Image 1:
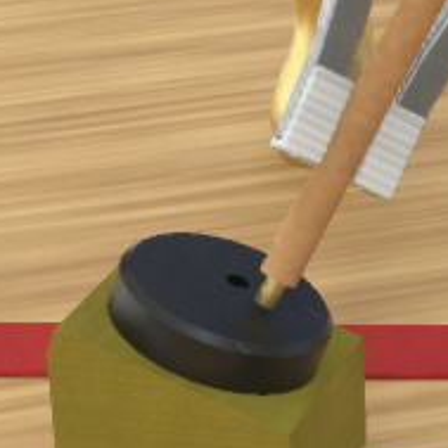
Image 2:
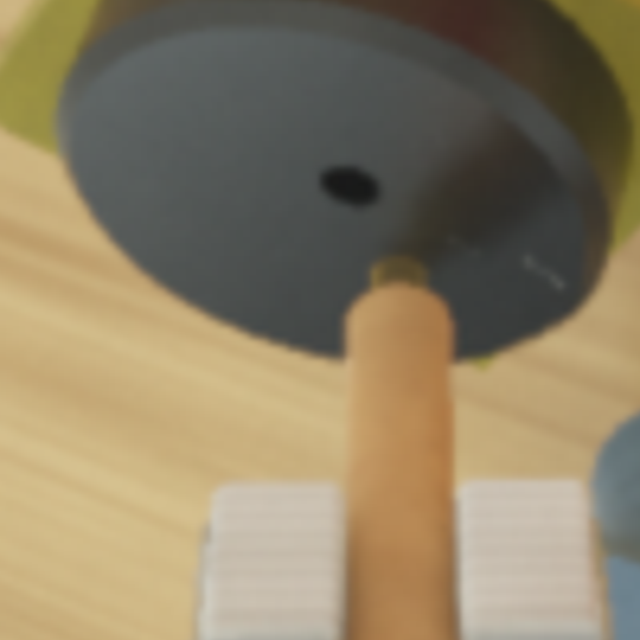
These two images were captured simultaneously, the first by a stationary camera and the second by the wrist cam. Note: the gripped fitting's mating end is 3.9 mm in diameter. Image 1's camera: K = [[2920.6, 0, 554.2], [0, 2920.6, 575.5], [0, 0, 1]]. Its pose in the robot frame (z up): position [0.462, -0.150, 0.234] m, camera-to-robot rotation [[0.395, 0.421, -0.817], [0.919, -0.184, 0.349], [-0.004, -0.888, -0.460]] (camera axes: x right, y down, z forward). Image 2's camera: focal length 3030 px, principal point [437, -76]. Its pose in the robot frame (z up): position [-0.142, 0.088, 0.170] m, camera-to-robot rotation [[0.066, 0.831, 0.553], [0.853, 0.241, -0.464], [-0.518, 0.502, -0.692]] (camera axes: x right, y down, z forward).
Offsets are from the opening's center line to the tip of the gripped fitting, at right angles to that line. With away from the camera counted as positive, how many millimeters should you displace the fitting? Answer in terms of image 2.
-7 mm
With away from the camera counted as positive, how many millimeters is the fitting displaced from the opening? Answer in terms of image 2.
7 mm
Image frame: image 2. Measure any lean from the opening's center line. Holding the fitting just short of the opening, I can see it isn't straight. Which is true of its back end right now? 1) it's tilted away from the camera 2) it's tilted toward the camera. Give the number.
2
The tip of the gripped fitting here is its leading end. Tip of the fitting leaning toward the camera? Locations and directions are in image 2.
No
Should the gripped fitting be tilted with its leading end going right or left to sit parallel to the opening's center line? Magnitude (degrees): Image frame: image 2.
10 degrees right
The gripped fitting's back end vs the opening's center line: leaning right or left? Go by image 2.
Right
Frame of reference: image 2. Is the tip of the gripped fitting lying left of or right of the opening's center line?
Right
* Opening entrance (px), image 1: [237, 281]
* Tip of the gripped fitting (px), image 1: [263, 305]
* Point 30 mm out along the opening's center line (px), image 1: [287, 137]
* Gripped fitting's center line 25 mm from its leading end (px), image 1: [328, 181]
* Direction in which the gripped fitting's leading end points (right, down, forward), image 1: [-0.48, 0.86, 0.18]
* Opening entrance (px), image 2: [350, 186]
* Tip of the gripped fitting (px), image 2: [398, 276]
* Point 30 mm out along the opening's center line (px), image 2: [232, 560]
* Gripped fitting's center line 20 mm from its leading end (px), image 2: [400, 470]
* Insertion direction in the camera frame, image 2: [0.22, -0.71, 0.66]
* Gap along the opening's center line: 1 mm
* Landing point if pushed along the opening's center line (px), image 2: [400, 267]
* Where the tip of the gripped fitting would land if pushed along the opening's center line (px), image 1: [262, 308]
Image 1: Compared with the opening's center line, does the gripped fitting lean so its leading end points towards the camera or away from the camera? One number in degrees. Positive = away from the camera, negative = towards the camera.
-19
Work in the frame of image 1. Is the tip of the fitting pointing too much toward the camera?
Yes
